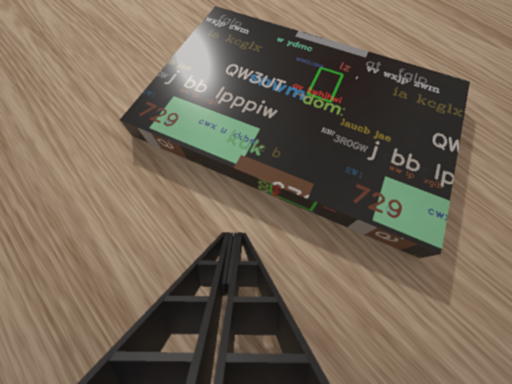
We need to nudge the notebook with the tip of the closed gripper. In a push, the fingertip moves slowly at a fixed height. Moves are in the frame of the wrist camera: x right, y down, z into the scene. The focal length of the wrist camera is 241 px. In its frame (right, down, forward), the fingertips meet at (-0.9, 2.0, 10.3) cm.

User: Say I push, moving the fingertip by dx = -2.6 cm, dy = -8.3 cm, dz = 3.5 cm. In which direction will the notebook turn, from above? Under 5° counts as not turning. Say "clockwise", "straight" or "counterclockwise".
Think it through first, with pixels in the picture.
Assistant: The push goes from (234, 237) to (194, 80).
In the picture, it goes mostly up.
The center of mass is at (298, 109).
The push's line passes left of the center of mass.
Pushing up, left of the center of mass, turns it clockwise.
Answer: clockwise
